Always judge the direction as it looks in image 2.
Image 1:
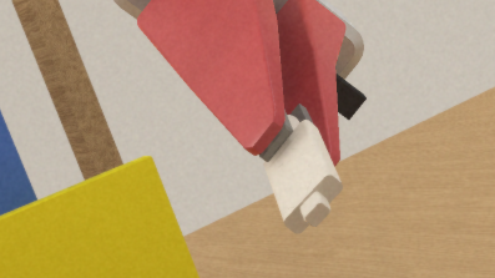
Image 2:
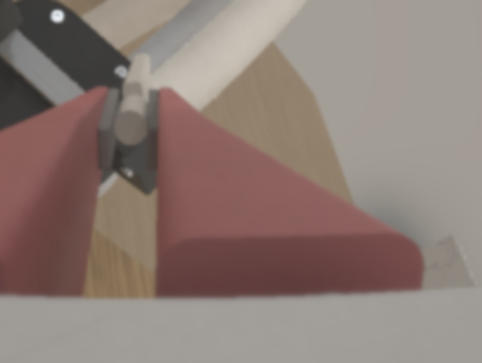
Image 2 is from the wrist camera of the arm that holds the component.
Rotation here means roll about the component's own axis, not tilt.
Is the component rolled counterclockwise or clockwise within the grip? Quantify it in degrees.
5° counterclockwise
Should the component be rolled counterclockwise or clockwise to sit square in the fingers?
Clockwise
